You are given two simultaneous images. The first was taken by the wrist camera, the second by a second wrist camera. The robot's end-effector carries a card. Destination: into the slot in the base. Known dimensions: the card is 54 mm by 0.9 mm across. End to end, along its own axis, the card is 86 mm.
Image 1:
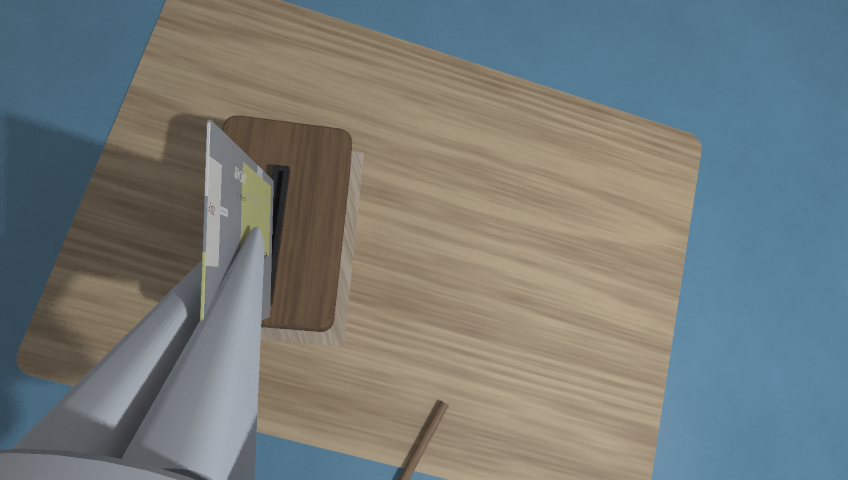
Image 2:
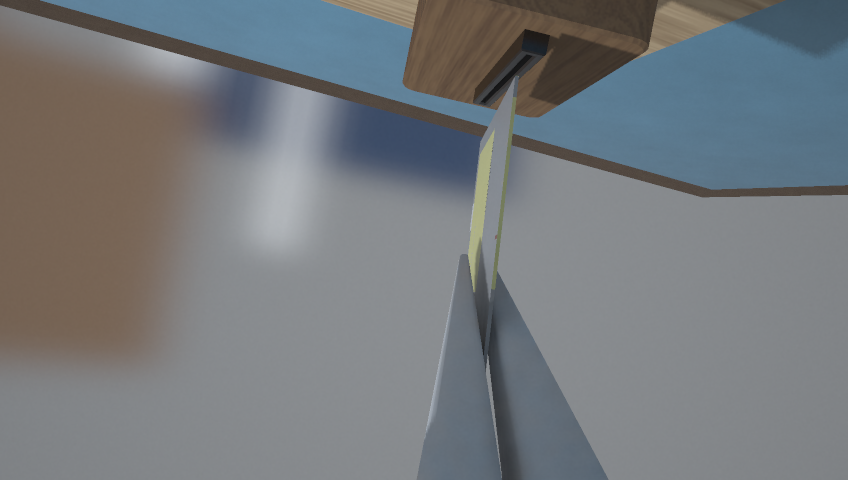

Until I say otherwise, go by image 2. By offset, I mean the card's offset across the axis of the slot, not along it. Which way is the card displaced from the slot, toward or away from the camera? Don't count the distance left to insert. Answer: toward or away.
toward
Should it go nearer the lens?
No
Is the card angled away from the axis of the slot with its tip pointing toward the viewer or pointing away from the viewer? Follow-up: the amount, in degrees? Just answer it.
7 degrees away
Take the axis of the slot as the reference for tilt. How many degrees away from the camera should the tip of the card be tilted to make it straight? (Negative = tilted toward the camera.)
-7°
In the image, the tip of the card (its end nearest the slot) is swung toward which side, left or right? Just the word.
left
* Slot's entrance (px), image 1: (272, 232)
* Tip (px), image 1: (270, 248)
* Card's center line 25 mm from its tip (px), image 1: (257, 244)
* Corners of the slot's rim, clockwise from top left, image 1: (278, 171), (282, 172), (265, 296), (261, 295)
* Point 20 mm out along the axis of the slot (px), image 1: (266, 222)
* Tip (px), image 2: (496, 113)
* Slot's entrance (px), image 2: (502, 83)
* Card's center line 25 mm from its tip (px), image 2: (486, 198)
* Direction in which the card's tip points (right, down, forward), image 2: [0.13, -0.98, 0.12]
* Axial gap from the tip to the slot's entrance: 12 mm
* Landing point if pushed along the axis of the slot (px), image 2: (504, 74)
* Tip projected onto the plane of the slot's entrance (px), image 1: (274, 253)
